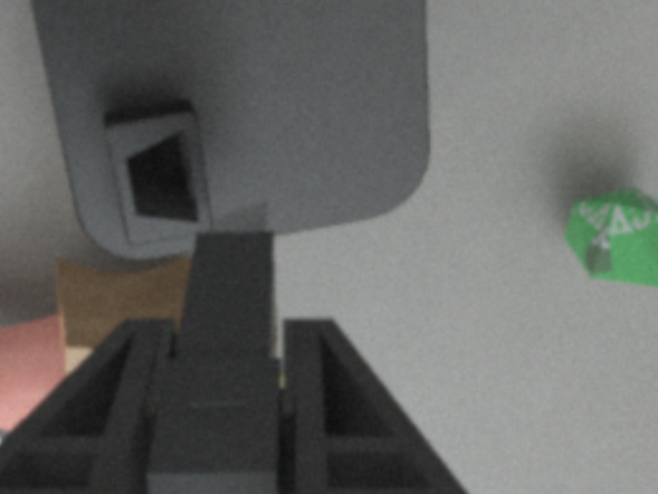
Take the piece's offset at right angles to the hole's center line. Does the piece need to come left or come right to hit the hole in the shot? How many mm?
Left, 7.0 mm
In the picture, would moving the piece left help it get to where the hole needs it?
Yes
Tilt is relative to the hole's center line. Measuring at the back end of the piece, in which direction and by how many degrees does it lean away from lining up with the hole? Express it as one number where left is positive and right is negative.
+10°
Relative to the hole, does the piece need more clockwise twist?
No.
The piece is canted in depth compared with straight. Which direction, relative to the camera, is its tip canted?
Away from the camera
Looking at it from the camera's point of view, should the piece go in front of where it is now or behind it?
front
